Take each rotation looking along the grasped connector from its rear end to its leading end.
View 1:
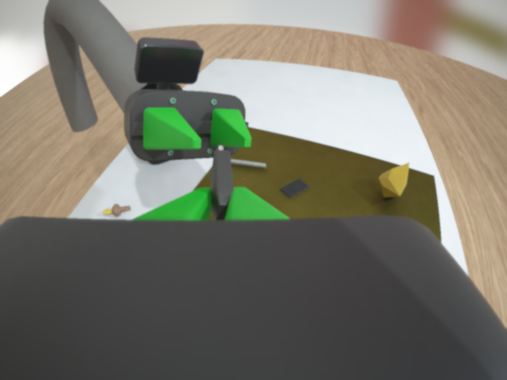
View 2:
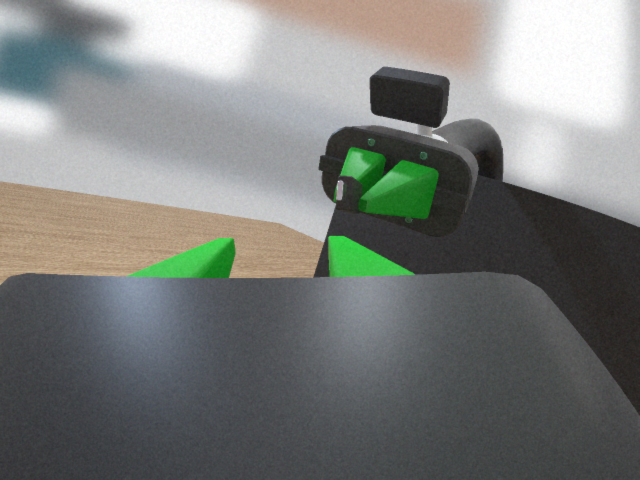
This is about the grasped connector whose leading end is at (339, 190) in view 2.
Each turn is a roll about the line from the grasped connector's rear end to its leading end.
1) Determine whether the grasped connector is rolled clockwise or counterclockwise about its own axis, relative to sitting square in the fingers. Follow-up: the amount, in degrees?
13.4 deg clockwise
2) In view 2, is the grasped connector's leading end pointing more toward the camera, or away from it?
Toward
